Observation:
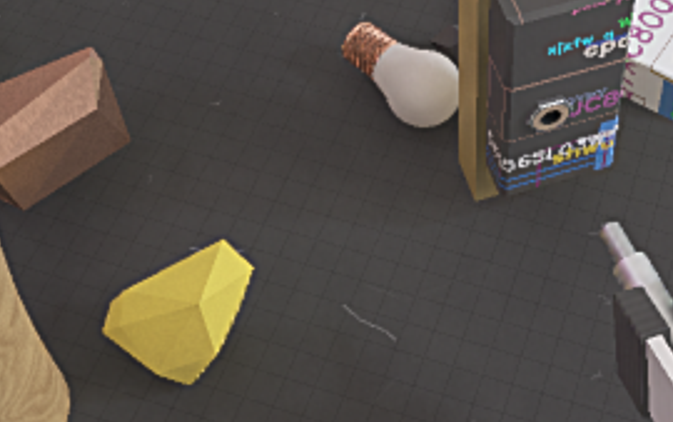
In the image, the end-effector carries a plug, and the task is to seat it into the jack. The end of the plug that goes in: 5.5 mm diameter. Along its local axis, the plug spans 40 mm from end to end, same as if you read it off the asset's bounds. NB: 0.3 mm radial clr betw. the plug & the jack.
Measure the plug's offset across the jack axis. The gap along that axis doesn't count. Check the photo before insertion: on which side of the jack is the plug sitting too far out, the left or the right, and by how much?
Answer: The right, 1.1 mm

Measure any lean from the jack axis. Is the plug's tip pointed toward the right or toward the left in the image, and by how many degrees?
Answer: Toward the left, 5°

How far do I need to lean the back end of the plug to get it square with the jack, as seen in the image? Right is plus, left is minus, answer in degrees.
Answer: -5°

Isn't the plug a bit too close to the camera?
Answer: Yes

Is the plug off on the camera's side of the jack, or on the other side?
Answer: the camera's side
